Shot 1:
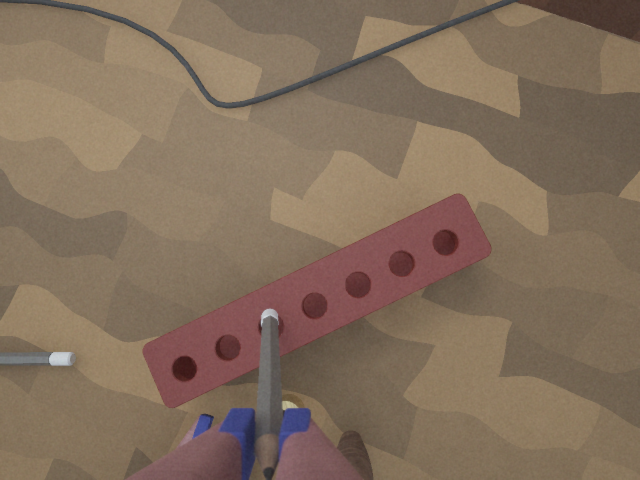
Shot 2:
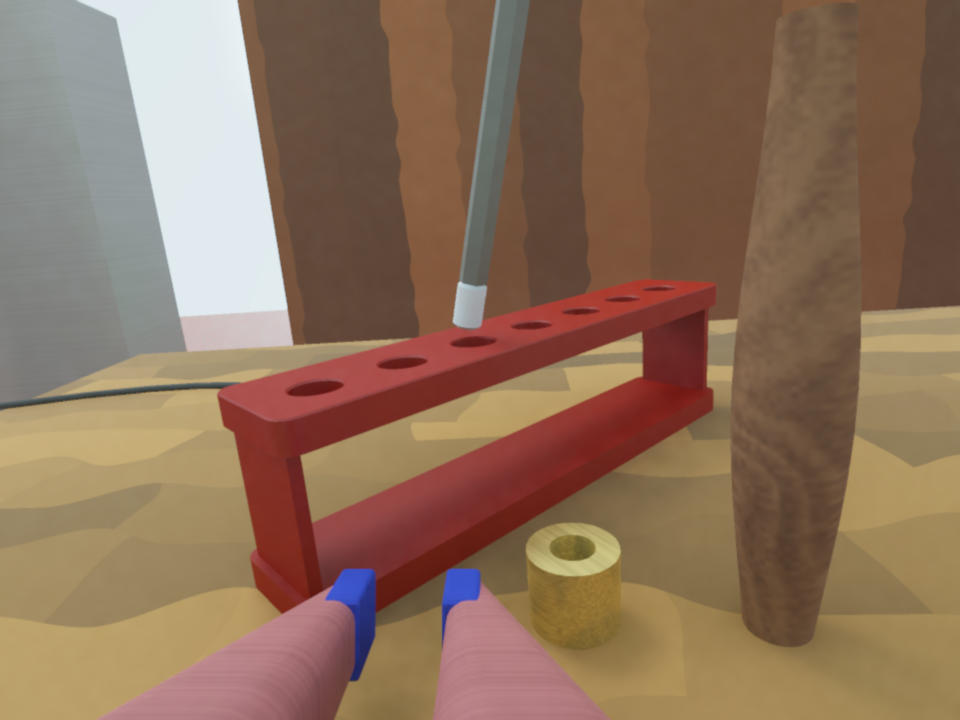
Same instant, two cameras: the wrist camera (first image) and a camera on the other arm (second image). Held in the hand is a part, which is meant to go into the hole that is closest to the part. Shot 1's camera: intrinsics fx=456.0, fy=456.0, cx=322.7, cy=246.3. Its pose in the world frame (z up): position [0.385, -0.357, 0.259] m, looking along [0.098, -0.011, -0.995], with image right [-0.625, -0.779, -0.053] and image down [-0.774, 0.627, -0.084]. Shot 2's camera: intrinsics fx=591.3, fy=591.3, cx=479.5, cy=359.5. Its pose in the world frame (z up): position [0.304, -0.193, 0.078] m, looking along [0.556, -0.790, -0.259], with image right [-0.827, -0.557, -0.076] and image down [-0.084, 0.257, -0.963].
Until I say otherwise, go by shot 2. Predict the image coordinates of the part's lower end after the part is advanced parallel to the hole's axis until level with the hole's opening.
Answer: (467, 337)
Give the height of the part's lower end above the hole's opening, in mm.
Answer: 3
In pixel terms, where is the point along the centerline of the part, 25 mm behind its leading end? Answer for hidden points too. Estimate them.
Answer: (479, 234)
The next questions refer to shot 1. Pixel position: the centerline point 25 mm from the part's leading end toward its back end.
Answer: (269, 332)
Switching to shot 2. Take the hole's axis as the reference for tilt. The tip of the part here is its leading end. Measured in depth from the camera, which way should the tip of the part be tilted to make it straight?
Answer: Toward the camera
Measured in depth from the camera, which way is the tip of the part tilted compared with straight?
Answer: Away from the camera
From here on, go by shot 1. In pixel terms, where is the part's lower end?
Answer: (269, 316)
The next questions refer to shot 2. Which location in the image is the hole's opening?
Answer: (473, 341)
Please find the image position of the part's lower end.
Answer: (466, 326)
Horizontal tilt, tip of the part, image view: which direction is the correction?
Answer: Right
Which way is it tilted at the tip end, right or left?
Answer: left
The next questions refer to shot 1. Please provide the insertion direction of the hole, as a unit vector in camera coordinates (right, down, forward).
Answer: [0.05, 0.08, 1.00]
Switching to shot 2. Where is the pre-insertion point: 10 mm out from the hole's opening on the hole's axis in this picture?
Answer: (470, 304)
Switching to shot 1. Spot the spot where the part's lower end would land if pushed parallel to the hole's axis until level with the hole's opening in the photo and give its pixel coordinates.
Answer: (270, 315)
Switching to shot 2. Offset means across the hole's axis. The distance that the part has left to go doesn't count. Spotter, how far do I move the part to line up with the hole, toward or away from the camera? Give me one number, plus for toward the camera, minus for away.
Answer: +5 mm
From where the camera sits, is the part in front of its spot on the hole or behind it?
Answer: behind
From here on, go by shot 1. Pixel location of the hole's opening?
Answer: (271, 327)
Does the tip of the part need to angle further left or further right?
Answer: Further right
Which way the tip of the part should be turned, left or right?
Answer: It should be turned to the right.
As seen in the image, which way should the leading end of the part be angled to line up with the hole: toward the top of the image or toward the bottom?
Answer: bottom
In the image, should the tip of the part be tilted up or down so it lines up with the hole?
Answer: down
